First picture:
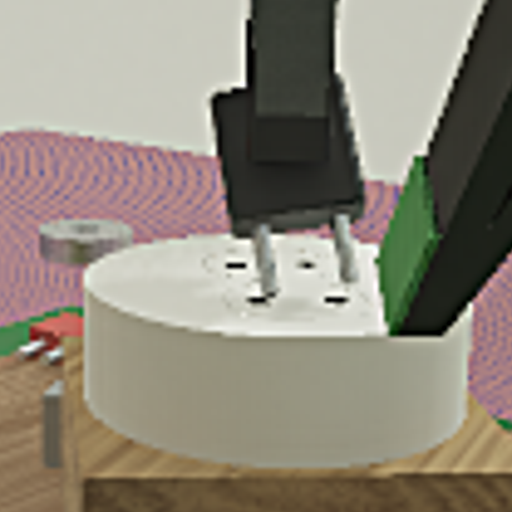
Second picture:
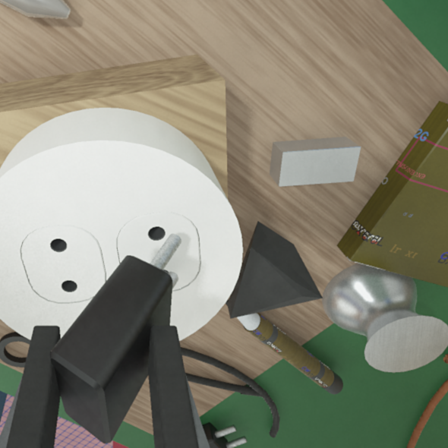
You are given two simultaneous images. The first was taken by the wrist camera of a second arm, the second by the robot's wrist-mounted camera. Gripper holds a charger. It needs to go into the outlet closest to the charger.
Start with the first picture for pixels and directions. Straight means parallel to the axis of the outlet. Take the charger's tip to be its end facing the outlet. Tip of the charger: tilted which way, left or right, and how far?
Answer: 12° to the right

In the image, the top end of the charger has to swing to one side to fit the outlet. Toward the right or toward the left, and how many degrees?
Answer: Toward the right, 12°

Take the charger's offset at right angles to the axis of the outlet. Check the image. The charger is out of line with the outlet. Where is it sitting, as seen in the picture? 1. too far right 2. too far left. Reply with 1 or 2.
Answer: 1

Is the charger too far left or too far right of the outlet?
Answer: right

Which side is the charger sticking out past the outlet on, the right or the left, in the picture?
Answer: right

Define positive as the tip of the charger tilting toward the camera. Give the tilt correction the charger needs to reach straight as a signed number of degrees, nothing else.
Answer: -33

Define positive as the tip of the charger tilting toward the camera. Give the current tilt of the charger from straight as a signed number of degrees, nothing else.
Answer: 33

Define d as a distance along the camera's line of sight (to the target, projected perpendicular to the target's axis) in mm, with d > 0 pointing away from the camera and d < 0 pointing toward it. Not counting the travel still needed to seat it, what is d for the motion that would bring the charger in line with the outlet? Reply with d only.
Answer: 4.5

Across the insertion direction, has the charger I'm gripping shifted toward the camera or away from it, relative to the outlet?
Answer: It has shifted toward the camera.
